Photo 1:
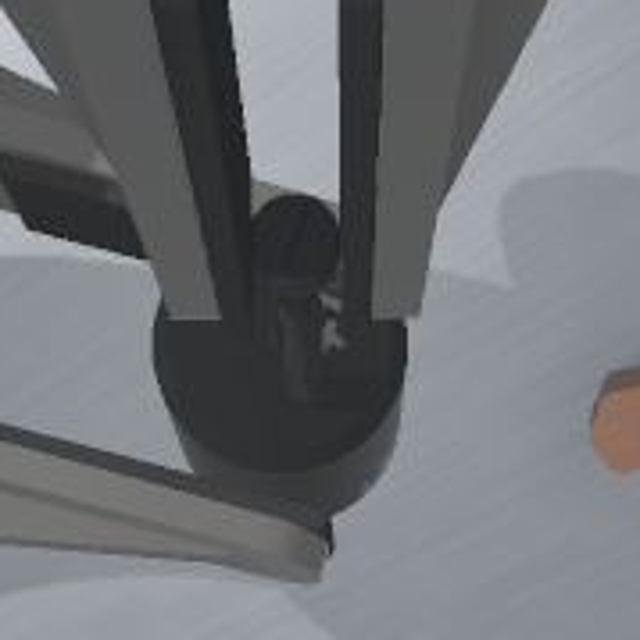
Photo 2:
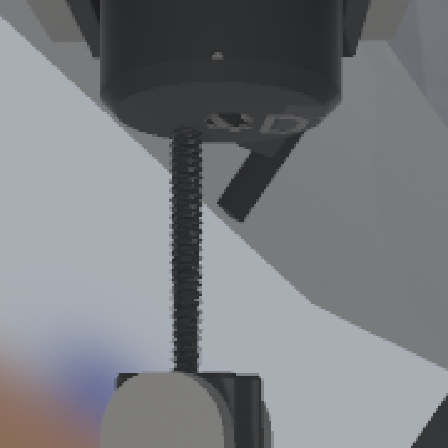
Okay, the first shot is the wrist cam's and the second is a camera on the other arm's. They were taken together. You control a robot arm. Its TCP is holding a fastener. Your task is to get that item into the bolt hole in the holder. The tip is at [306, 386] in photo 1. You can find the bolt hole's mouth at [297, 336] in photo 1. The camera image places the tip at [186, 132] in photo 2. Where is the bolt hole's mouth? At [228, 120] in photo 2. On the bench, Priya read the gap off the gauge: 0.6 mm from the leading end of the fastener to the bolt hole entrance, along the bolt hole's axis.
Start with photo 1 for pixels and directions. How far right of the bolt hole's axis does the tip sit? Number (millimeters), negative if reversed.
0.3
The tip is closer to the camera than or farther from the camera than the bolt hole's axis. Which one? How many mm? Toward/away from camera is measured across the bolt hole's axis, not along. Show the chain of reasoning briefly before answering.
Photo 1: tip at [306, 386], bolt hole at [297, 336]
Photo 2: tip at [186, 132], bolt hole at [228, 120]
Let g be the gap along the axis, d the offset away from photo 1's camera, and s the offset to the right in photo 1
s ≈ 0.3 mm
In photo 1 it looks -3.7 mm out along the axis: 0.36 g + 0.93 d = -3.7
In photo 2 it looks 1.1 mm out along the axis: 0.96 g - 0.1 d + 0.25 s = 1.1
Solving: g = 0.6 mm, d = -4.2 mm
Final answer: Closer, 4.2 mm
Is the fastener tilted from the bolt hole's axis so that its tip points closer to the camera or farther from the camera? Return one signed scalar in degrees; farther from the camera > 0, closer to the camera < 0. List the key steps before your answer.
Tip at [306, 386]
20 mm back along its center line: [298, 280]
If it were straight, that would be at [297, 280]
The difference has a component of 0.3 px closer to the camera
At about 15.17 px/mm, that's 0.3 / 15.17 = 0.0 mm
Its back end leans asin(0.0 / 20) = 0° that way
Final answer: 0
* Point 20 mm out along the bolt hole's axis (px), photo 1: [287, 220]
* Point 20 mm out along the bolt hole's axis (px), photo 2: [228, 348]
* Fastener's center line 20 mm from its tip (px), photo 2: [186, 355]
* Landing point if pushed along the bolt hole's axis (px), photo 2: [186, 125]
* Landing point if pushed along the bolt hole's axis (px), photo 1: [306, 388]
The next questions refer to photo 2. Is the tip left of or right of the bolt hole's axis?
Left
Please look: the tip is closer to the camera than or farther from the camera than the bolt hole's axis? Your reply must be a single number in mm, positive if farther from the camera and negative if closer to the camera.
2.0
